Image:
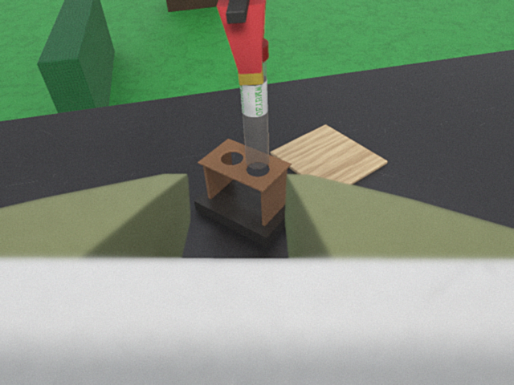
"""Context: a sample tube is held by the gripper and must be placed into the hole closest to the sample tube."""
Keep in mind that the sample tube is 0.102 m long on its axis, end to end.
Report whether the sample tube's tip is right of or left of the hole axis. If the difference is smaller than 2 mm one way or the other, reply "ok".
ok
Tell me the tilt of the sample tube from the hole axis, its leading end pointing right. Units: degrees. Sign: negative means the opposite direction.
0
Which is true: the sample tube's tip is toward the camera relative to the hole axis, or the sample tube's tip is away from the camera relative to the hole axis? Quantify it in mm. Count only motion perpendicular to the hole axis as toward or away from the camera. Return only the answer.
toward, 0.2 mm
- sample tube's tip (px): (257, 162)
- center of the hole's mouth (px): (257, 168)
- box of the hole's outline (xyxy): [246, 161, 269, 176]
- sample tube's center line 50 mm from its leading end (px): (255, 110)
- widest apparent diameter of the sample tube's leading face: 21 px
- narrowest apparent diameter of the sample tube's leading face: 13 px
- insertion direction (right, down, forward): [0.04, 0.74, 0.68]
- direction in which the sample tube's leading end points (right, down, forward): [0.04, 0.73, 0.68]
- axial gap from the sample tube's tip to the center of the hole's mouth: 6.5 mm
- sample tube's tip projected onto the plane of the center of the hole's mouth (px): (258, 168)
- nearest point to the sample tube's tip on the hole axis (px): (257, 162)
